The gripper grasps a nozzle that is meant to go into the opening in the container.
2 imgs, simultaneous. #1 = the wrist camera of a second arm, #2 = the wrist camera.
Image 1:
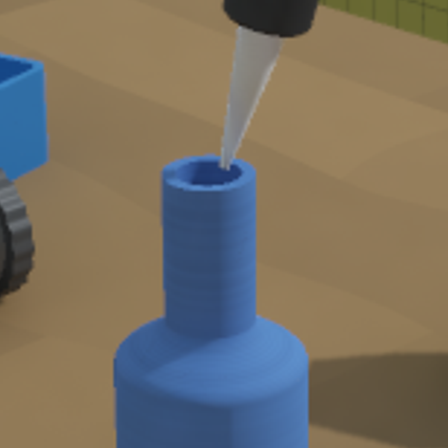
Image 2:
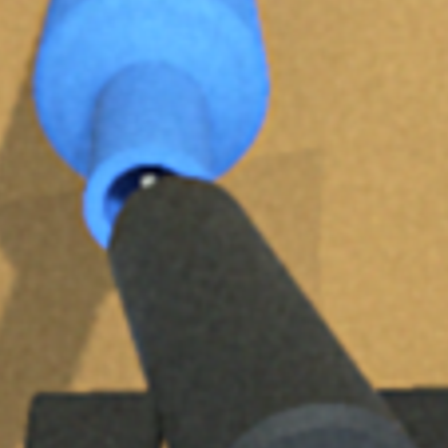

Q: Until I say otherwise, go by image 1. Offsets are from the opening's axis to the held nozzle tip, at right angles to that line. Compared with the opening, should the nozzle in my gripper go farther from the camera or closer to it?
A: It should go closer to the camera.

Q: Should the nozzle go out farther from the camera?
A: No

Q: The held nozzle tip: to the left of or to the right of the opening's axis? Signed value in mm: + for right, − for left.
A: 2.6

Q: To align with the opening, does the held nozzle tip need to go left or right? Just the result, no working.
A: Left

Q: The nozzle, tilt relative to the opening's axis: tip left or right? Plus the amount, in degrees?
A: 15° left

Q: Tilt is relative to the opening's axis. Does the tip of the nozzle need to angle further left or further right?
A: Further right
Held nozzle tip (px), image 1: [224, 167]
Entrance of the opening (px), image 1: [208, 172]
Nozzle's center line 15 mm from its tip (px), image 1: [247, 85]
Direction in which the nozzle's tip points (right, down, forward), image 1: [-0.19, 0.89, 0.41]
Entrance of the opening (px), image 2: [149, 205]
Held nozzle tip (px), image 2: [149, 184]
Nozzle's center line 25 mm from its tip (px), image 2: [177, 240]
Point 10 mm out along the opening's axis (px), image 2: [149, 246]
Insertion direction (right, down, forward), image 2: [-0.04, -0.42, 0.91]
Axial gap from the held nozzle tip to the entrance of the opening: 0.4 mm
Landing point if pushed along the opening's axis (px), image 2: [149, 182]
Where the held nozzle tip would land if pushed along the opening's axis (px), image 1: [224, 169]
